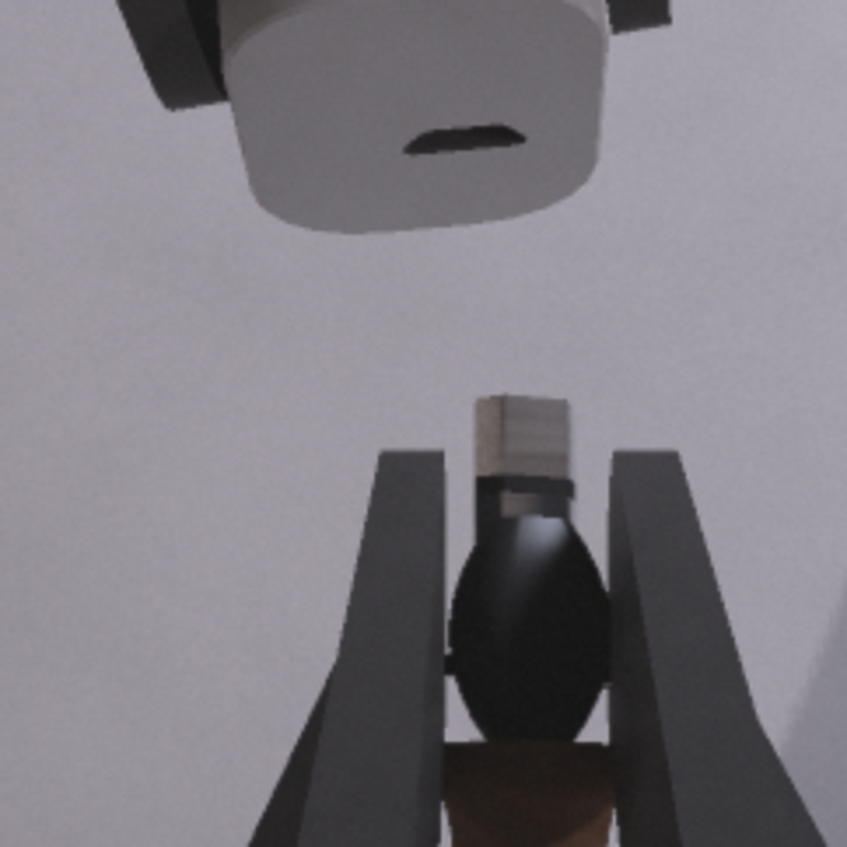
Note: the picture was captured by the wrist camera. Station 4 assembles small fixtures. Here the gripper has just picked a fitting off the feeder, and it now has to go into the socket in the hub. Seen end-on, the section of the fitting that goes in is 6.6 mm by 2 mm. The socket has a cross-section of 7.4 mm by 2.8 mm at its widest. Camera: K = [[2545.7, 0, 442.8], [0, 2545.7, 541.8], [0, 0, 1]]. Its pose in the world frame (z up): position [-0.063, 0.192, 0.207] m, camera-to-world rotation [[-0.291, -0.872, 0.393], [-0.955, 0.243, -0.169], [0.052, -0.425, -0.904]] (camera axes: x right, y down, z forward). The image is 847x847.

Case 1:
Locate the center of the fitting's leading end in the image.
(530, 399)
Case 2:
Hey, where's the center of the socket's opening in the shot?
(464, 139)
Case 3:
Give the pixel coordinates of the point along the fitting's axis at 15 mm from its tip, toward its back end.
(530, 642)
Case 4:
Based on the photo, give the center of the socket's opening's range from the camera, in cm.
16.4 cm
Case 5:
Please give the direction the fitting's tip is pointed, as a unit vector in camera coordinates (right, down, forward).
[0.01, -0.99, 0.16]
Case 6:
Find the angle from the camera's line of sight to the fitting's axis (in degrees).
78
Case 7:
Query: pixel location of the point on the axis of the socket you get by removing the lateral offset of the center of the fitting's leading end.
(491, 403)
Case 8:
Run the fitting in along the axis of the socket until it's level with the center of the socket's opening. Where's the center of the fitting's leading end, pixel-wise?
(501, 135)
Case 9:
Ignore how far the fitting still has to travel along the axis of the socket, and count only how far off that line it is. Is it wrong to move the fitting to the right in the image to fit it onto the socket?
Yes
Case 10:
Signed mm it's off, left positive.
-2 mm
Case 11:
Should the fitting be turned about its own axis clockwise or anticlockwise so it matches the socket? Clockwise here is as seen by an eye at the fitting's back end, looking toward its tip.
anticlockwise
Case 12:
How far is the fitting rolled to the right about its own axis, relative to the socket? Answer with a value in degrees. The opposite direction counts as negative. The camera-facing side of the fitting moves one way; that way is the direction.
21
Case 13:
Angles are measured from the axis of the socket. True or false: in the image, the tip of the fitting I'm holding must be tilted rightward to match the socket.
False
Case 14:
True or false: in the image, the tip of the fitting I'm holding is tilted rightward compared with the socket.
True
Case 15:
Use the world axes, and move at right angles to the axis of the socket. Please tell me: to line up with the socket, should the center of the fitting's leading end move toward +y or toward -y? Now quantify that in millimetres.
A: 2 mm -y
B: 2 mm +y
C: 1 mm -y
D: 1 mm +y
B
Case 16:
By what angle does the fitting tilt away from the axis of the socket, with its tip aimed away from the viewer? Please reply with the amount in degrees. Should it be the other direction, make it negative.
-7
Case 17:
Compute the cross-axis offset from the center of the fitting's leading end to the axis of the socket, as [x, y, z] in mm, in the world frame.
[0.5, 2.3, -0.3]
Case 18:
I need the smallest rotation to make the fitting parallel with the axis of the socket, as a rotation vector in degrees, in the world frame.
[1, 8, 5]
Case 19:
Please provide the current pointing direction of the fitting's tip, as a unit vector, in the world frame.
[0.92, -0.27, 0.28]
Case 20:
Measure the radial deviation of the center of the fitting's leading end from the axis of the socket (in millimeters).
2
